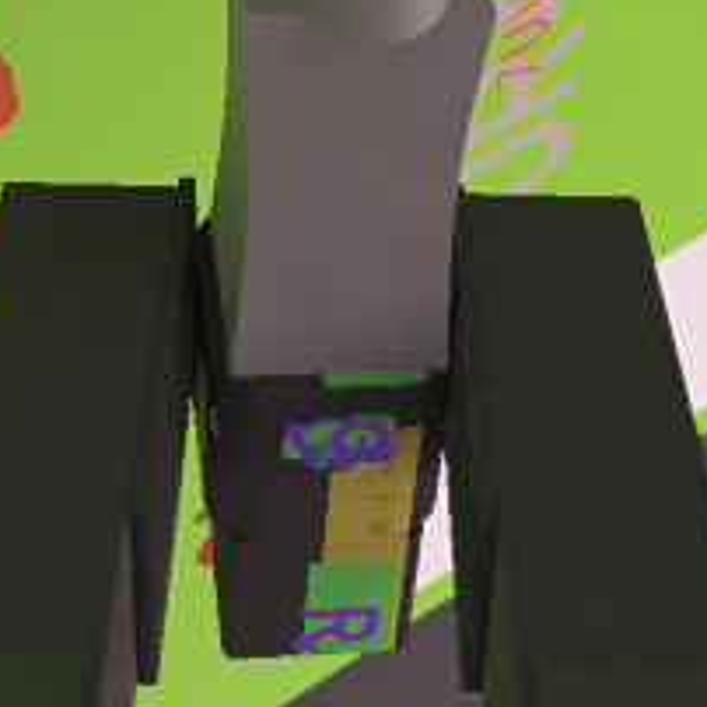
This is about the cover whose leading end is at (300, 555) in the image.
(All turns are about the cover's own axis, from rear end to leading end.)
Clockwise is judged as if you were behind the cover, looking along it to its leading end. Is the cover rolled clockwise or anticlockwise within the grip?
Anticlockwise

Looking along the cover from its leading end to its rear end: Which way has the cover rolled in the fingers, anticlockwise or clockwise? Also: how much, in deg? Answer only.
Clockwise, 8°

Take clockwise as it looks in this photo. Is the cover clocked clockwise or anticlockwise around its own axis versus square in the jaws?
Anticlockwise
